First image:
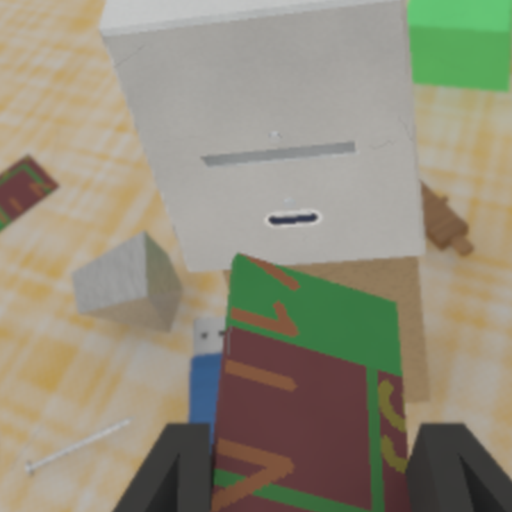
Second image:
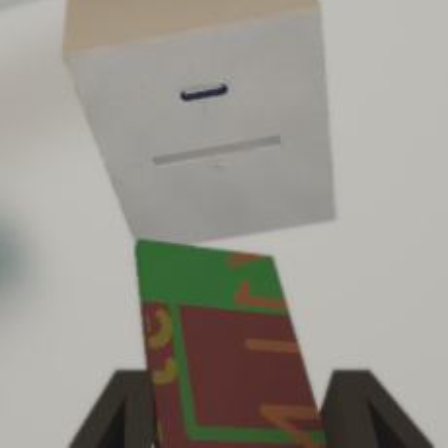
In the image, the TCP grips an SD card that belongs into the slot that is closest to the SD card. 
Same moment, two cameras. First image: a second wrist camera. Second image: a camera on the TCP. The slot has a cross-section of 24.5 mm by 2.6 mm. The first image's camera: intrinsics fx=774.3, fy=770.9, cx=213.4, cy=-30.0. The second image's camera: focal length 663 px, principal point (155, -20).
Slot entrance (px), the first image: (278, 155)
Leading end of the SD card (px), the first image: (315, 280)
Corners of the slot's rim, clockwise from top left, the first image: (202, 157), (354, 142), (356, 153), (205, 167)
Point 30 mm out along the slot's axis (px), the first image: (282, 334)
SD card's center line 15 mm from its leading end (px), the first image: (313, 391)
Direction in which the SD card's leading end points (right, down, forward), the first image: [0.11, -0.60, 0.79]
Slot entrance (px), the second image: (217, 151)
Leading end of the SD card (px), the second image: (205, 250)
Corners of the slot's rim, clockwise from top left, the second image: (153, 158), (280, 135), (281, 144), (155, 166)
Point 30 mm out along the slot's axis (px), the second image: (242, 305)
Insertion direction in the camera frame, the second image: [-0.05, -0.58, 0.81]
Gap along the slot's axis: 21 mm
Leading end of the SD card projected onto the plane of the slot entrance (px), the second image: (192, 148)
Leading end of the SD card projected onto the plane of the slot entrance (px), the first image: (308, 161)

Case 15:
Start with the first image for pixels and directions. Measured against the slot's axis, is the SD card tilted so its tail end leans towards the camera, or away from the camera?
Away

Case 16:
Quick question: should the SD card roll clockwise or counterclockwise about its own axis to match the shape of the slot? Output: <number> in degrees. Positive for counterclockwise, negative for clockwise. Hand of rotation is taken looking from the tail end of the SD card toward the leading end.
32

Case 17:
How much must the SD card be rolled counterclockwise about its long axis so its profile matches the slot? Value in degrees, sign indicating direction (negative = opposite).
32

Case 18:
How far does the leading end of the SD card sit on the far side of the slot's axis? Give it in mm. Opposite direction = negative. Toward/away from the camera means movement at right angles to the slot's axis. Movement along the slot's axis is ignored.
2

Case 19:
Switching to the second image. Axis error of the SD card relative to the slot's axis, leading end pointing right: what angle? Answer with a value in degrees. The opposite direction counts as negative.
-4

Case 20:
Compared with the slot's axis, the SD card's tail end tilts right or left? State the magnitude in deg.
4° right

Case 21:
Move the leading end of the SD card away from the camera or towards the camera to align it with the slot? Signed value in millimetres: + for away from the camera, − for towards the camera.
2
